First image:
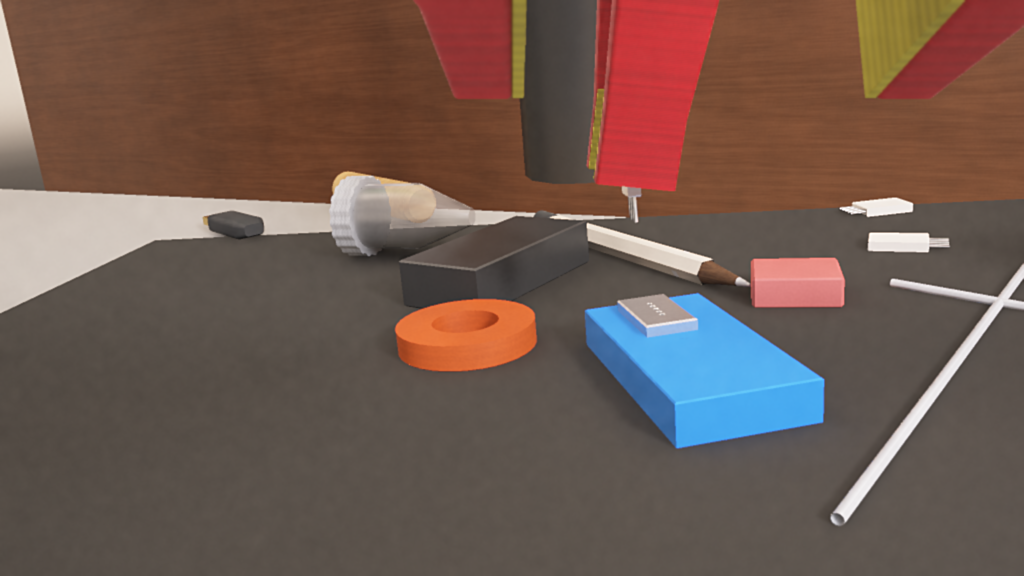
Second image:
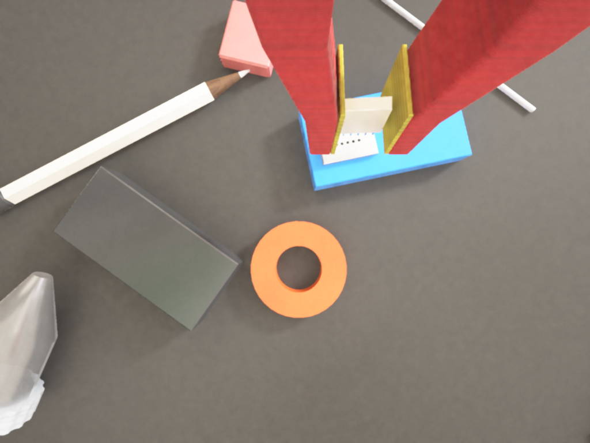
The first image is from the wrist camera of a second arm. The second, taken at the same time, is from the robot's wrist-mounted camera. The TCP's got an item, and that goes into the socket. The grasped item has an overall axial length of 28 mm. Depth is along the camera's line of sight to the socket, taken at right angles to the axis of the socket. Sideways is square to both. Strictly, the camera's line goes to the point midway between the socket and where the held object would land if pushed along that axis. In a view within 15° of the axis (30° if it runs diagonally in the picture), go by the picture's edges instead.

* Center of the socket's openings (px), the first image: [655, 309]
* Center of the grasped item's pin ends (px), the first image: [634, 220]
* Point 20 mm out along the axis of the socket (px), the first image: [653, 240]
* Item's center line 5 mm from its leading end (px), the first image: [632, 201]
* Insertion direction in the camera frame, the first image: [0.08, 0.95, 0.29]
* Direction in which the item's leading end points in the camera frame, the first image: [0.11, 0.98, 0.17]
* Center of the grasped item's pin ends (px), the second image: [357, 134]
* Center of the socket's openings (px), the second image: [347, 142]
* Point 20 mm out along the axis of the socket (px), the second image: [356, 126]
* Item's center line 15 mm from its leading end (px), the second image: [361, 119]
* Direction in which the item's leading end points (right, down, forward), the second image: [0.12, 0.02, 0.99]
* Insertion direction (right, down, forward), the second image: [0.00, 0.05, 1.00]
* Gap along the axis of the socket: 25.9 mm
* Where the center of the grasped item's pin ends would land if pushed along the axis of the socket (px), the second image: [346, 153]
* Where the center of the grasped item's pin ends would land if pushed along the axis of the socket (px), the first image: [638, 309]

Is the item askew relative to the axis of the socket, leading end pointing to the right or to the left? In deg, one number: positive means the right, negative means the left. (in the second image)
5.0

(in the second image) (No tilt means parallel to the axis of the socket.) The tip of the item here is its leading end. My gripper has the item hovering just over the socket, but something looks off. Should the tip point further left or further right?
Further left.

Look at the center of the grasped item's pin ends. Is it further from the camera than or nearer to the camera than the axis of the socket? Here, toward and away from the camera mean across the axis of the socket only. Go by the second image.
Nearer

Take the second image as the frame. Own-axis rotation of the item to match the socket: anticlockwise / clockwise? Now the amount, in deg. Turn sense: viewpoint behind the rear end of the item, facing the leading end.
11.8 degrees anticlockwise

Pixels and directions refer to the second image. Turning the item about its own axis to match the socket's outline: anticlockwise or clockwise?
Anticlockwise

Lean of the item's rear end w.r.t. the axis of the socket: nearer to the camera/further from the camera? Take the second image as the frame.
Nearer

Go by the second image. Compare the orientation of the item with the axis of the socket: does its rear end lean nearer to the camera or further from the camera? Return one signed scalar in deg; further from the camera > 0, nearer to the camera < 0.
-5.0

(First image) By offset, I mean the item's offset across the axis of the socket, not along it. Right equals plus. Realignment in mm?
5.0 mm

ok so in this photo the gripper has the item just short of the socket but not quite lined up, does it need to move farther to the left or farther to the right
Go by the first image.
farther to the right
